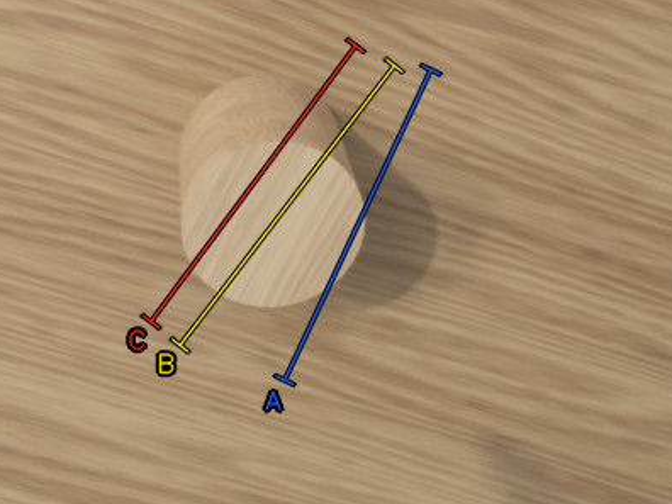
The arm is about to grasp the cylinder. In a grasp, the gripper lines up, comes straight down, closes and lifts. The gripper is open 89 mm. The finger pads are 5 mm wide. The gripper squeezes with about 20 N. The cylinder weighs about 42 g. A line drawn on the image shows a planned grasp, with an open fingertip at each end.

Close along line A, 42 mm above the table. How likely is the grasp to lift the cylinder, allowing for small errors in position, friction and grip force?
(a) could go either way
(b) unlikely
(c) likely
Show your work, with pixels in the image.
Open fingertips: (284, 380) and (430, 69)
Way in: clear.
The fingers overlap it by 4 mm from their tips.
They meet a corner or a slope.
That's too steep for friction to hold.
Answer: b
